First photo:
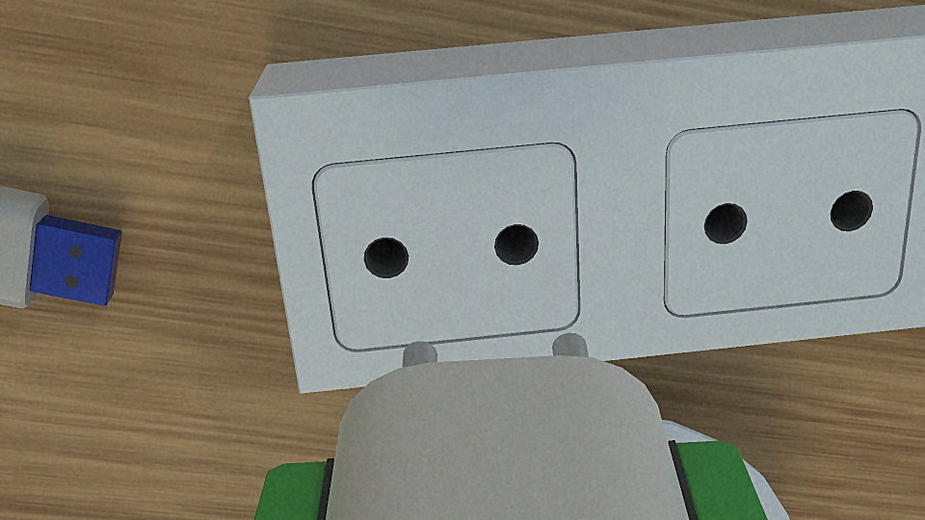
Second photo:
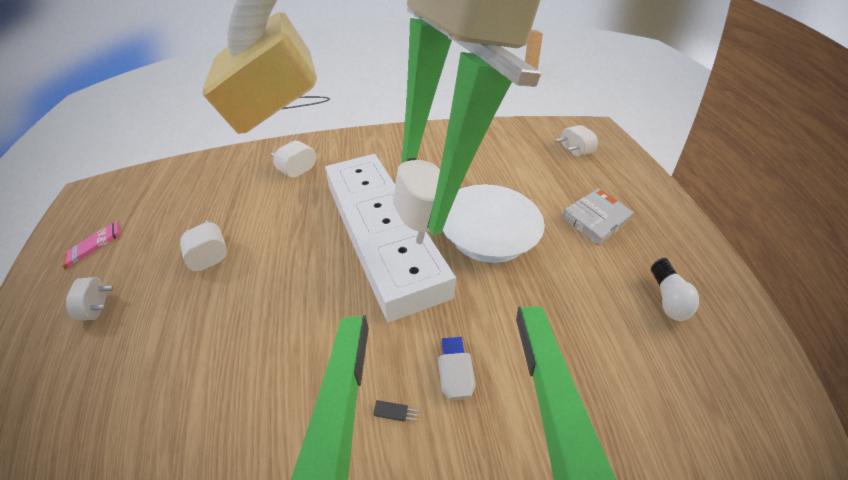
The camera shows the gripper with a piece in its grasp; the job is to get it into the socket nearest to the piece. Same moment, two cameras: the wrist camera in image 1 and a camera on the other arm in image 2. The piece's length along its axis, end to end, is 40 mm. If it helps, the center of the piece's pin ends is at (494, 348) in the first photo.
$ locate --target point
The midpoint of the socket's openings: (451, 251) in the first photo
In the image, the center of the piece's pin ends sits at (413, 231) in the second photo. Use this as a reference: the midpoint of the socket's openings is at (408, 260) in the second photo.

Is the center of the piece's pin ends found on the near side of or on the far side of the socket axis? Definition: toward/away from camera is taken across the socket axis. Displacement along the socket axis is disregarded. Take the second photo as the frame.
far side

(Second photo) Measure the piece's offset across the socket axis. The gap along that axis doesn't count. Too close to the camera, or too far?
Too far.

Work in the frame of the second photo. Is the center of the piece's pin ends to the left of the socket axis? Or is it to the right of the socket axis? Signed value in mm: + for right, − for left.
3.7

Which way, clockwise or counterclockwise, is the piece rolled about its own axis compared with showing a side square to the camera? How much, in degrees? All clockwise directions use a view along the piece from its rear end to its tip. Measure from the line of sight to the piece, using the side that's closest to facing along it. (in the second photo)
counterclockwise, 31.7°

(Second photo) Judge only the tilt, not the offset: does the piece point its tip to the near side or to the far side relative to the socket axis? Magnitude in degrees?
far side, 1.1°

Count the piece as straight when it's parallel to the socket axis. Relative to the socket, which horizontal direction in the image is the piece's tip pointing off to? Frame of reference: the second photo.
Left

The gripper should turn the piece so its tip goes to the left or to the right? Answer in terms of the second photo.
So the tip goes to the right.
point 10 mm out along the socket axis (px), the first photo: (456, 280)
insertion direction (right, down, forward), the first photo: [-0.08, -0.40, 0.91]
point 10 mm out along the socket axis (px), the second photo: (407, 249)
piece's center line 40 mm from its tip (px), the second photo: (425, 178)
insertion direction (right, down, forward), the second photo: [-0.01, 0.72, 0.70]
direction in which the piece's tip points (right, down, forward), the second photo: [-0.19, 0.70, 0.69]
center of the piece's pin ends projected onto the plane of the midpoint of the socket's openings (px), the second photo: (413, 253)
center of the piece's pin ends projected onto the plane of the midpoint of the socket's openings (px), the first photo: (479, 282)
